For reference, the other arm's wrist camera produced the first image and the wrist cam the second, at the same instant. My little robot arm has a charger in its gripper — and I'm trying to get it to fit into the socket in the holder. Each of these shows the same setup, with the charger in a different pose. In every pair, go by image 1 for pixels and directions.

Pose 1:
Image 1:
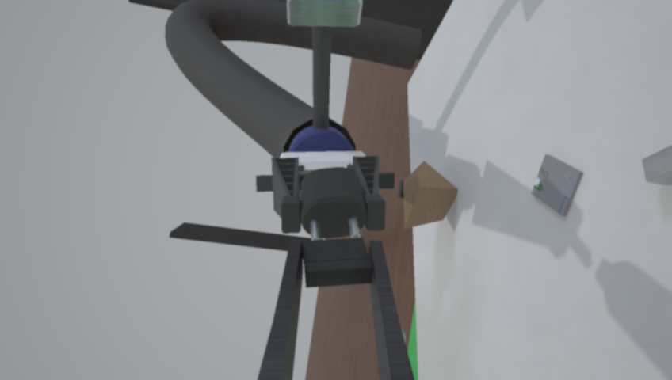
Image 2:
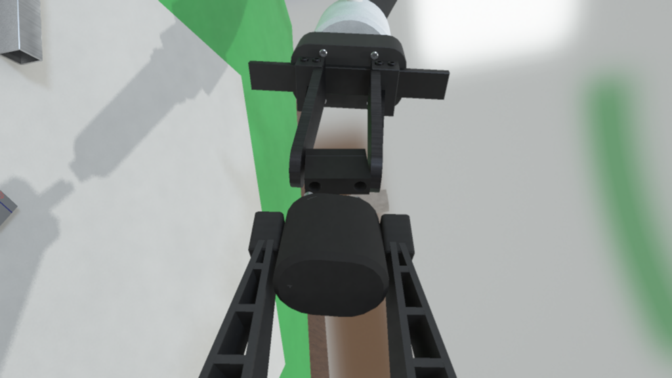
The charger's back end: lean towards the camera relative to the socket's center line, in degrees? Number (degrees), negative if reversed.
+6.4

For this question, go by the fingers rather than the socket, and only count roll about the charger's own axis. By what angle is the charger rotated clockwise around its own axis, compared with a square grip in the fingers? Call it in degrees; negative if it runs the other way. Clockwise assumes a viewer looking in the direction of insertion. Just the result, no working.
+4.8

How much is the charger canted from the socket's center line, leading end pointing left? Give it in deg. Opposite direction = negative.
+3.8

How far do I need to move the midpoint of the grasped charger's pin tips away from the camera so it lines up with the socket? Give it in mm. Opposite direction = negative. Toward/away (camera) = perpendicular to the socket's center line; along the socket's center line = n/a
-0.7

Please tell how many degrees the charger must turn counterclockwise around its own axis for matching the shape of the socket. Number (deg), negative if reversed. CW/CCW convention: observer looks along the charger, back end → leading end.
+4.8
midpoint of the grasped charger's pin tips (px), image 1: (335,239)
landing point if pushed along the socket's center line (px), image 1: (337,247)

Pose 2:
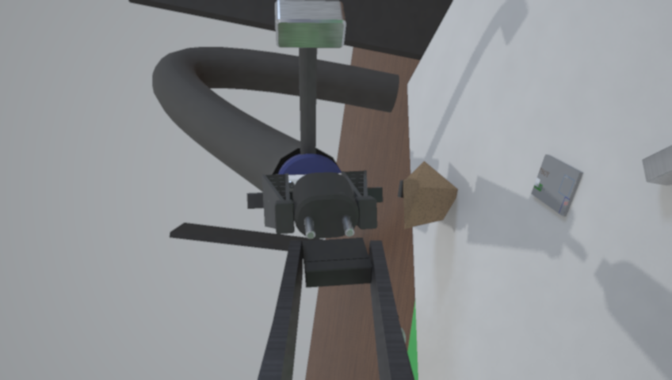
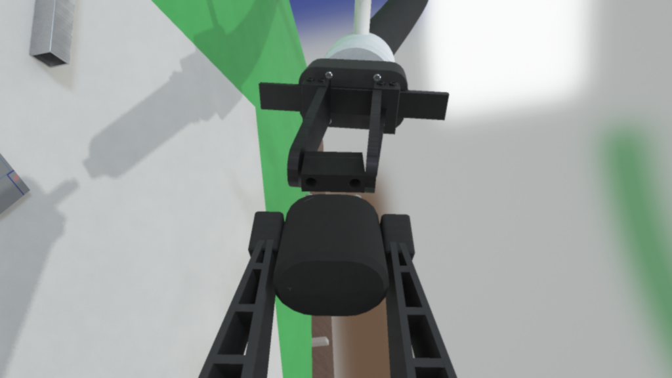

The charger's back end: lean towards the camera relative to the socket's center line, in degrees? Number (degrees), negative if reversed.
0.0

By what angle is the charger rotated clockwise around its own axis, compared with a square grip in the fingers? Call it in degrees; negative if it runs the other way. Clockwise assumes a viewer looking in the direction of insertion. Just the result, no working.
0.0

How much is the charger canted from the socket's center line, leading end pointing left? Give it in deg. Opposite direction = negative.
0.0

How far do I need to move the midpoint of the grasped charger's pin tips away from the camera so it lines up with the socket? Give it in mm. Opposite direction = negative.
0.0

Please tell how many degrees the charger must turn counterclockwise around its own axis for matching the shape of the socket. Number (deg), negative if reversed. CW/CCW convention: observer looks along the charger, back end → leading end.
0.0
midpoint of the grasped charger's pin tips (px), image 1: (330,234)
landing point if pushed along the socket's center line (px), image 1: (332,247)

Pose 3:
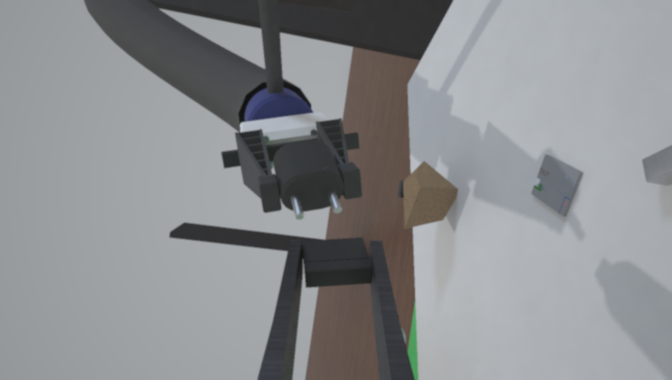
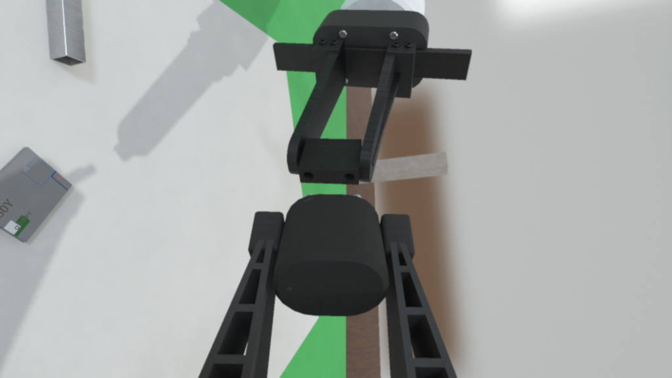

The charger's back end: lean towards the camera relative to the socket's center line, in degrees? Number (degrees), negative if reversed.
+14.4

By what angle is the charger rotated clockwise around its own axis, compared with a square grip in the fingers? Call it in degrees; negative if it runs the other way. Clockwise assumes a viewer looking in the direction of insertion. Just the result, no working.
-0.3

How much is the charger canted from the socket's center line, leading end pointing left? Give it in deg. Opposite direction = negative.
-4.6

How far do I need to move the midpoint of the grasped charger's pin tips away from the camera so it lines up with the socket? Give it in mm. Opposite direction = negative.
+7.6

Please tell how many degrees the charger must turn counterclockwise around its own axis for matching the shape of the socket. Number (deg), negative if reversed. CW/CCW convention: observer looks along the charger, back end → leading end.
+3.4
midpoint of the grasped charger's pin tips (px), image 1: (319,213)
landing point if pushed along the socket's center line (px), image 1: (322,234)

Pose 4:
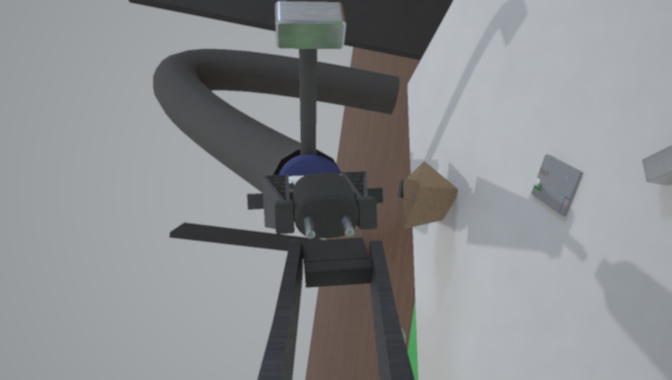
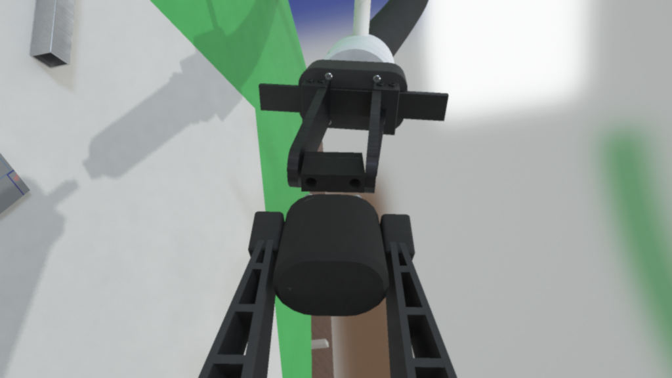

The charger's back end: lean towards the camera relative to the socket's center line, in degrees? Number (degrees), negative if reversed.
-0.3

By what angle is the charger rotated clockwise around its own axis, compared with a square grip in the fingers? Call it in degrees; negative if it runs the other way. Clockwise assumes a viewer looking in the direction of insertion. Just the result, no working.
0.0

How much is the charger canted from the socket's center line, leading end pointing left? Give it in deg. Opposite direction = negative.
0.0

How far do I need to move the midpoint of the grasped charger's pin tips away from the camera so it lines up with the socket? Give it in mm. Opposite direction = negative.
0.0

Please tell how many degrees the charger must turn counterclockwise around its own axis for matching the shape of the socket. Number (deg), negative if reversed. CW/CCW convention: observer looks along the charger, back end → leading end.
0.0
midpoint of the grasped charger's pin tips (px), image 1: (330,234)
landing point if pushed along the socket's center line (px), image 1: (332,247)

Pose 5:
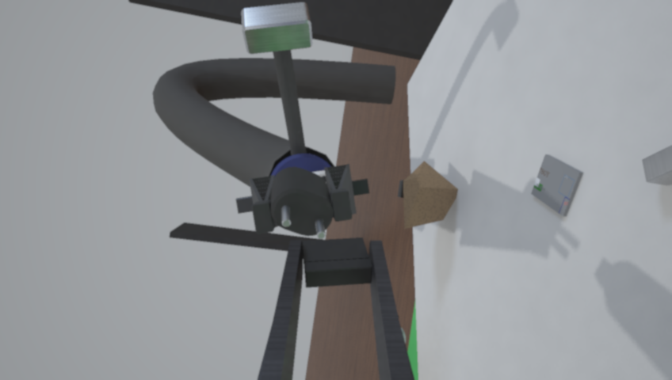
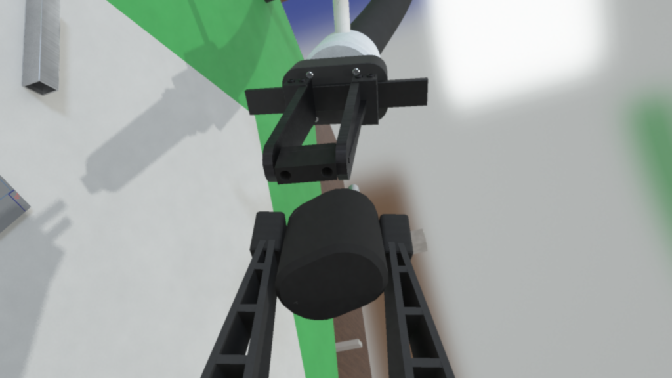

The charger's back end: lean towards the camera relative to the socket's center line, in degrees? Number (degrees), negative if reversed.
+0.6

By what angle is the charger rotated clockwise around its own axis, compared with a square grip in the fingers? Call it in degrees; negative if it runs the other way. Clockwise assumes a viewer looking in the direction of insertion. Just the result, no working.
-31.8

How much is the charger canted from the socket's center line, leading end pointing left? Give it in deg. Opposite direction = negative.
0.0

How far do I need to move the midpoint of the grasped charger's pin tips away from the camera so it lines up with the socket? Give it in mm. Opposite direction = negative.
-0.3

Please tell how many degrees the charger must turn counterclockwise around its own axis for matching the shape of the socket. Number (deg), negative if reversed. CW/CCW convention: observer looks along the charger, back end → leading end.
-25.2
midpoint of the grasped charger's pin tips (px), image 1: (304,229)
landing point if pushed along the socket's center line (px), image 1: (306,251)

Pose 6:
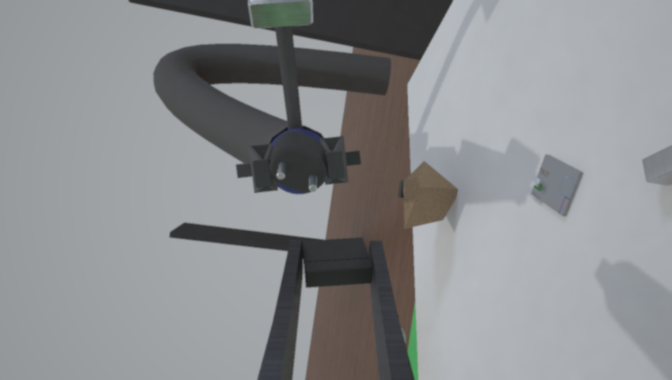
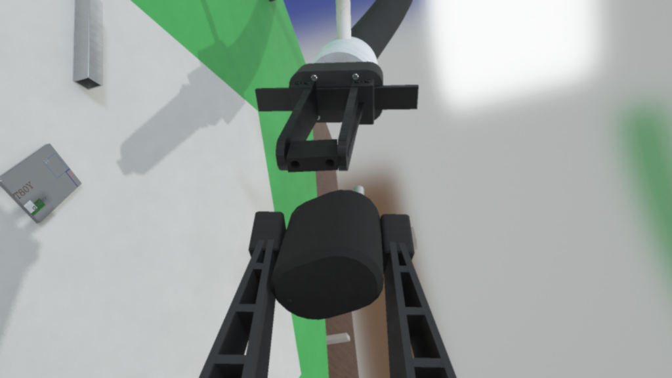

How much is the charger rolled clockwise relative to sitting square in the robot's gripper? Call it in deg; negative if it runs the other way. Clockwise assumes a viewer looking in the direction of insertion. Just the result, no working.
-28.4

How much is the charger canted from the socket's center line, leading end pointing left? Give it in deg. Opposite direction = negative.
+3.9

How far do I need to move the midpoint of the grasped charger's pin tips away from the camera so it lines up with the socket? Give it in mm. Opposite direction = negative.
+11.8

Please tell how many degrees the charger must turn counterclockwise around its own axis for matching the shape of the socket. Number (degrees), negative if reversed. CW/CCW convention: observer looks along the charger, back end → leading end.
-24.1
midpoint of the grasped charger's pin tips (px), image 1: (297,182)
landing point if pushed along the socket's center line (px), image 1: (301,229)
